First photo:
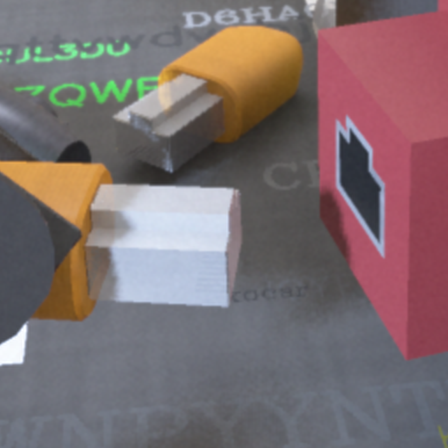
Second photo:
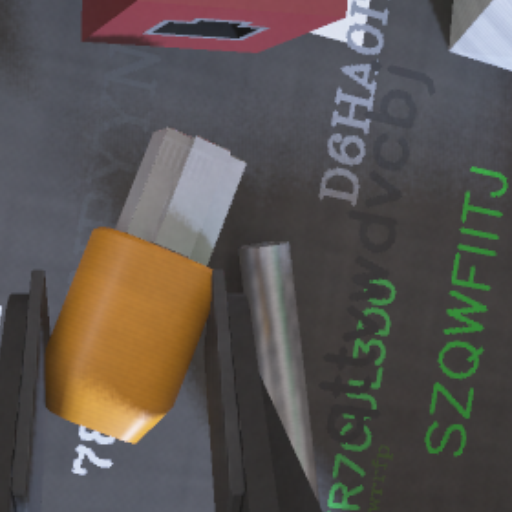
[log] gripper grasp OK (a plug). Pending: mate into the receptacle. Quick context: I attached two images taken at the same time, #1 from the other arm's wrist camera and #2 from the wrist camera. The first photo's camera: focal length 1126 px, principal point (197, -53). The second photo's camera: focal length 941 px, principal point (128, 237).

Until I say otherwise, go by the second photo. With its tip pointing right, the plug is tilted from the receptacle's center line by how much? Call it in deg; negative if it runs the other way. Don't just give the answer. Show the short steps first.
Tip at (199, 145)
30 mm back along its center line: (116, 357)
If it were straight, that would be at (197, 371)
The difference has a component of 79.5 px left
At about 7.59 px/mm, that's 79.5 / 7.59 = 10.5 mm
Its back end leans asin(10.5 / 30) = 20° that way, so its tip points right
Answer: 20

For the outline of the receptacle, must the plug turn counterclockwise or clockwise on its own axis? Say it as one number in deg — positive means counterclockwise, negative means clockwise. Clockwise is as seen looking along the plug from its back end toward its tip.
-2

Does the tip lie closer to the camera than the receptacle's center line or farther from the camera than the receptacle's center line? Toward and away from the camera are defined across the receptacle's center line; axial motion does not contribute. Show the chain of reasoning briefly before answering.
The second photo: tip at (199, 145), receptacle at (204, 30)
The first photo: tip at (235, 246), receptacle at (359, 185)
Let g be the gap along the axis, d the offset away from the second photo's camera, and s the offset to the right in the second photo
s ≈ -0.5 mm
In the second photo it looks 15.0 mm out along the axis: 0.98 g + 0.19 d = 15.0
In the first photo it looks 3.8 mm across the axis (down is positive): 0.97 d + 0.24 s = 3.8
Solving: g = 14.5 mm, d = 4.0 mm
Answer: Farther

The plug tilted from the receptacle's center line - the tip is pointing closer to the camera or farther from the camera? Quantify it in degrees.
Farther, 8°
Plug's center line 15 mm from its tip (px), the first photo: (97, 240)
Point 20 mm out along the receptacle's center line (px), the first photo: (180, 218)
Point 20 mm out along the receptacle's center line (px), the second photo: (203, 186)
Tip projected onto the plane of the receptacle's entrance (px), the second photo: (201, 36)
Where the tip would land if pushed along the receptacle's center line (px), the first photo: (362, 221)

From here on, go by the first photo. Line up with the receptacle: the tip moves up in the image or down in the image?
Up

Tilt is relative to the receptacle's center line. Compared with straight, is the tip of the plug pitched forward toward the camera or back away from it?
The tip is pitched forward toward the camera.
